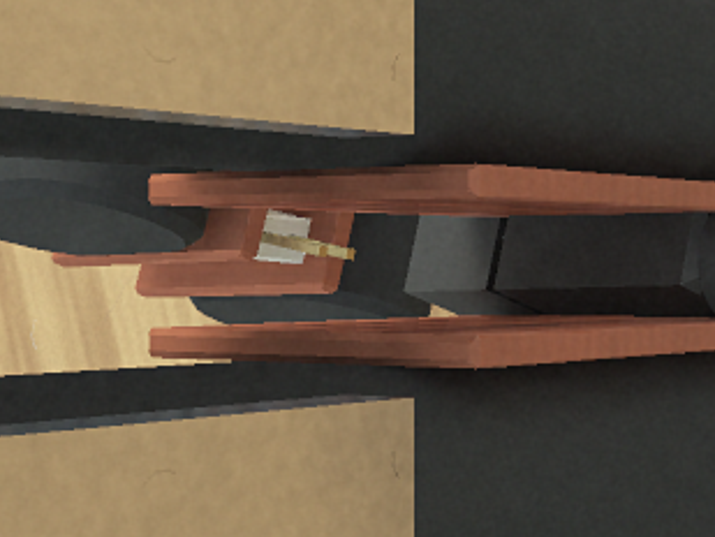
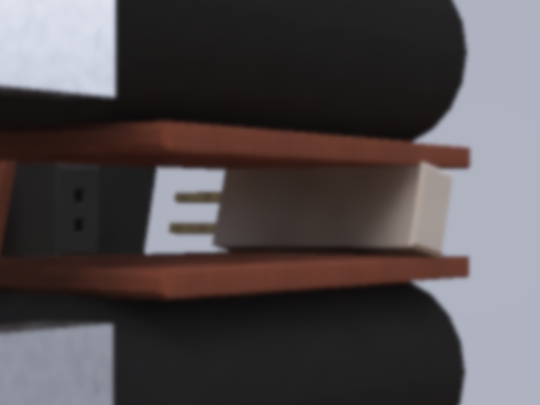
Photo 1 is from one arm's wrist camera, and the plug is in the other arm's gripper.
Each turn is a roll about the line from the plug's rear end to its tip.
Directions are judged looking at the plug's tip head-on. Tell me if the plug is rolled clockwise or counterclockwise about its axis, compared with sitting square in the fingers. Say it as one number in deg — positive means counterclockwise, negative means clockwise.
13
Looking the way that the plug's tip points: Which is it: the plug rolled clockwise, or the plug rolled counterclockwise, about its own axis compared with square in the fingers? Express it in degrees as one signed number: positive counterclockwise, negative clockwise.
-13
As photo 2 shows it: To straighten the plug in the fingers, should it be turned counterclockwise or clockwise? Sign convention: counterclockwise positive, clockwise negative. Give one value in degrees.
13
